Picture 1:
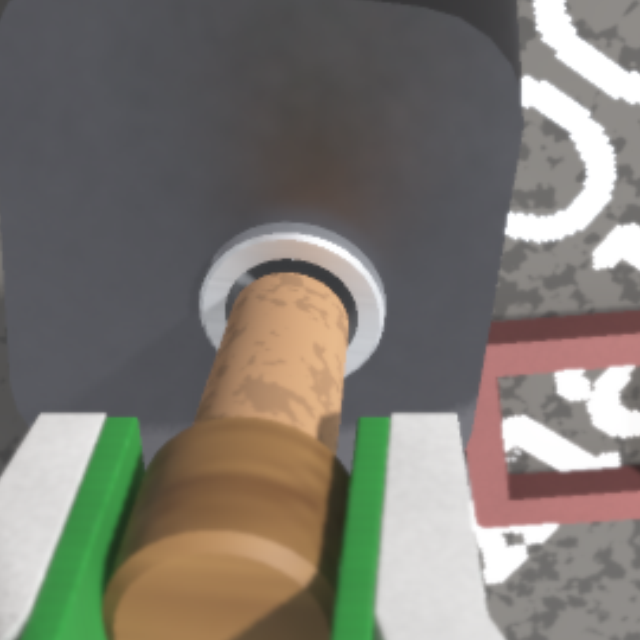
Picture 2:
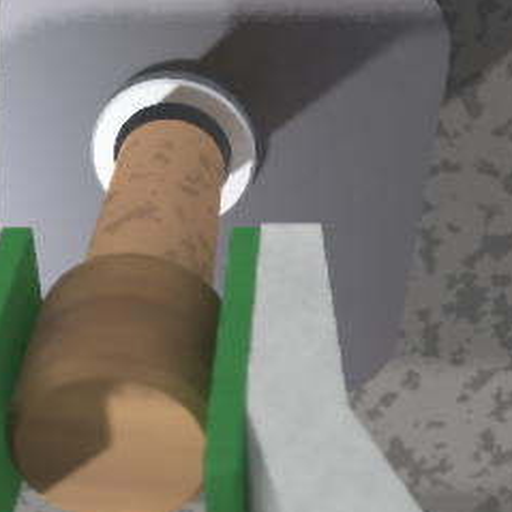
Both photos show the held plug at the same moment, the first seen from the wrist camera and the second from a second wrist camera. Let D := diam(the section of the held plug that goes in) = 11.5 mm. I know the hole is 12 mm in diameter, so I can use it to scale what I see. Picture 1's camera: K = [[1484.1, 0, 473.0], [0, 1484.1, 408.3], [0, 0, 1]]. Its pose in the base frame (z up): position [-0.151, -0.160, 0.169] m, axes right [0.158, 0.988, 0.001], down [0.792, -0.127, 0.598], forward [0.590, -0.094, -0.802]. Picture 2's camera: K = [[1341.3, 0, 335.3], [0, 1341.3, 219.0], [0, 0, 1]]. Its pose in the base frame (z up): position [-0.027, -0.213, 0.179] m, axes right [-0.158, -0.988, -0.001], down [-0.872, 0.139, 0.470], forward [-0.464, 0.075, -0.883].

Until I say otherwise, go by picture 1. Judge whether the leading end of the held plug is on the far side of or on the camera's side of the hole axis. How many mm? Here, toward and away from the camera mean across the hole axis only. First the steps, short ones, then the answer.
Picture 1: tip at (289, 325), hole at (291, 315)
Picture 2: tip at (171, 166), hole at (172, 157)
Let g be the gap along the axis, d the offset away from picture 1's camera, and s the offset to the right in picture 1
s ≈ 0.0 mm
In picture 1 it looks 0.9 mm out along the axis: 0.56 g + 0.83 d = 0.9
In picture 2 it looks 0.9 mm out along the axis: 0.44 g - 0.9 d + 0.05 s = 0.9
Solving: g = 1.8 mm, d = -0.1 mm
Final answer: 0.1 mm to the camera's side
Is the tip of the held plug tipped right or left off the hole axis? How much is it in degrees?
1 deg right
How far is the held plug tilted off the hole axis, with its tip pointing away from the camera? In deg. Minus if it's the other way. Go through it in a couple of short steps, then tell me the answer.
Tip at (289, 325)
30 mm back along its center line: (246, 527)
If it were straight, that would be at (249, 552)
The difference has a component of 22.7 px towards the camera
At about 10.22 px/mm, that's 22.7 / 10.22 = 2.2 mm
Its rear end leans asin(2.2 / 30) = 4° that way, so its tip points away from the camera
Final answer: 4
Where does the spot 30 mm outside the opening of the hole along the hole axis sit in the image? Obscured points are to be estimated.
(252, 537)
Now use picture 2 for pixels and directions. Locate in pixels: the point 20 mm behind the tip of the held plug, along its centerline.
(147, 281)
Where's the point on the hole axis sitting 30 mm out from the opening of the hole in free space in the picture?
(133, 315)
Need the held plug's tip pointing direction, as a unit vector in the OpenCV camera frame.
[0.00, -0.54, 0.84]
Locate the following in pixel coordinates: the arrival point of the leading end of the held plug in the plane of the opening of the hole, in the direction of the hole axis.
(172, 158)
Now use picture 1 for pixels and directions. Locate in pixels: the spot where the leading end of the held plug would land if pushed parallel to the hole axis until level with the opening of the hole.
(291, 314)
